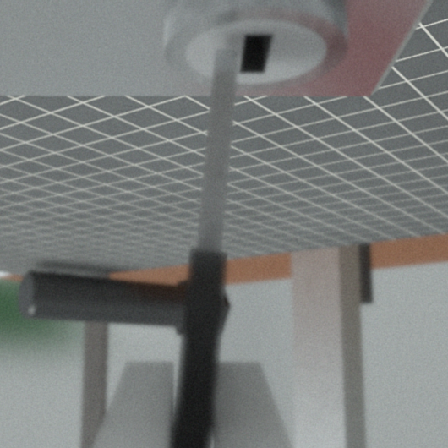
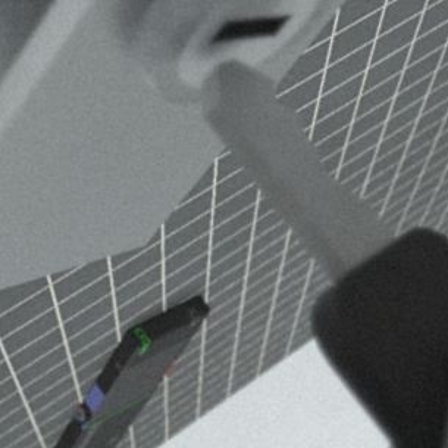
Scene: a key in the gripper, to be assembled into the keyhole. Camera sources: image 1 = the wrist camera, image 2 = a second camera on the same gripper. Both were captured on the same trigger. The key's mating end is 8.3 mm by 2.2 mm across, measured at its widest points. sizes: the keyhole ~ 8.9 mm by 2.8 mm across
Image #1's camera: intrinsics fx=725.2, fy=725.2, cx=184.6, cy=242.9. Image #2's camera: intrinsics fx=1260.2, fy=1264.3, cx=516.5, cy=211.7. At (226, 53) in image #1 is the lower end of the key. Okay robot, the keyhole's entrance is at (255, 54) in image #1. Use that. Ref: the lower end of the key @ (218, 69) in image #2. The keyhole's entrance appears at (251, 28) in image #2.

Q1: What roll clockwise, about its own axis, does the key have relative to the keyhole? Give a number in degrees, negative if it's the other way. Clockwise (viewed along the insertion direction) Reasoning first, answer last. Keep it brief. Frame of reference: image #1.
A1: Across its leading end, its midline runs from (215, 52) to (237, 54)
Matched to the keyhole, that would run from (215, 52) to (237, 54)
So it's rolled about 0°
Answer: 0
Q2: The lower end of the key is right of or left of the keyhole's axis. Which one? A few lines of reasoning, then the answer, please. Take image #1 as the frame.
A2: Leading end at (226, 53), keyhole at (255, 54)
Gap along the axis ≈ 1.4 mm
Pushed straight in, it lands at (226, 40)
Its miss has a component of 28.7 px left
Scale that way ≈ 10.0 px/mm
Offset = 28.7 / 10.0 = 2.9 mm
Answer: Left
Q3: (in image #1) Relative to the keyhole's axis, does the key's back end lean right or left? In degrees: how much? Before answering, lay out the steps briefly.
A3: Leading end at (226, 53)
30 mm back along its center line: (198, 361)
If it were straight, that would be at (228, 363)
The difference has a component of 31.8 px left
At about 10.81 px/mm, that's 31.8 / 10.81 = 2.9 mm
Its back end leans asin(2.9 / 30) = 6° that way, so its leading end points right
Answer: Left, 6 degrees
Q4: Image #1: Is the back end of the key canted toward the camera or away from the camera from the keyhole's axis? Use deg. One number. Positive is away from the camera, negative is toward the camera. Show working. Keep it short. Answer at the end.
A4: If it were straight, the key would be seen about 64° from end-on
It's seen about 71° from end-on
Its back end leans 71 - 64 = 7° away from the camera, so its leading end points toward the camera
Answer: 7
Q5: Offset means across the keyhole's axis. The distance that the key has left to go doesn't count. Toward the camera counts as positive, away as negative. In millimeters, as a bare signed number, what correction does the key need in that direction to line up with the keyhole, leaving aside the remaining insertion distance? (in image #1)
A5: -3.1
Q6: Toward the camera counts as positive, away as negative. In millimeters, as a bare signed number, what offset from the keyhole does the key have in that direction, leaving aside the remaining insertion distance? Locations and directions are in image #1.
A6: 3.1
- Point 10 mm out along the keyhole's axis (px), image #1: (256, 147)
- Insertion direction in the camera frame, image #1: [0.01, -0.98, 0.20]
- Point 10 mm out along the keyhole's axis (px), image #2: (324, 119)
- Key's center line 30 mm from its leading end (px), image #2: (445, 359)
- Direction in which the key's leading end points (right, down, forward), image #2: [-0.62, -0.79, 0.01]
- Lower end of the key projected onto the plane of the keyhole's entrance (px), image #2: (208, 56)
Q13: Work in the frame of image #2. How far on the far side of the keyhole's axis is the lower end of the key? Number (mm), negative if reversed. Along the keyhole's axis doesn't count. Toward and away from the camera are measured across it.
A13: -0.7
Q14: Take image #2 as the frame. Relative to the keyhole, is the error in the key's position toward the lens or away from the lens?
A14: Toward the lens
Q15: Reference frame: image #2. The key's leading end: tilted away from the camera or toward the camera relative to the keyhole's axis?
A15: Toward
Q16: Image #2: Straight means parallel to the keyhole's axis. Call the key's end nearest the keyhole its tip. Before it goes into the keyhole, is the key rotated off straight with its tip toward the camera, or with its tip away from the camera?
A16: It's rotated with its tip toward the camera.
